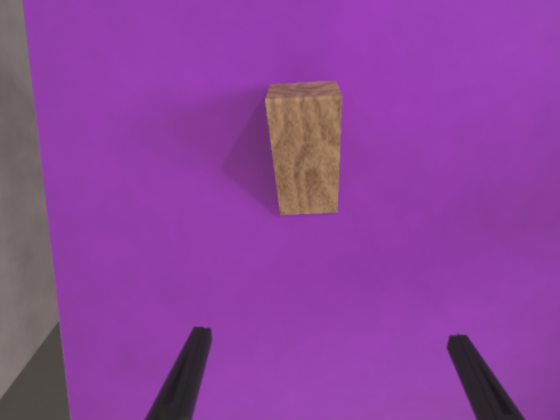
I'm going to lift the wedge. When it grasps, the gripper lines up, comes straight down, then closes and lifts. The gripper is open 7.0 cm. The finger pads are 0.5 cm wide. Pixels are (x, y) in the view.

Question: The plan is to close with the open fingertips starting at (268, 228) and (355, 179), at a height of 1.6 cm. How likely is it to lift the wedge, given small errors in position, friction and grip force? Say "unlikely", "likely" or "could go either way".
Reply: unlikely
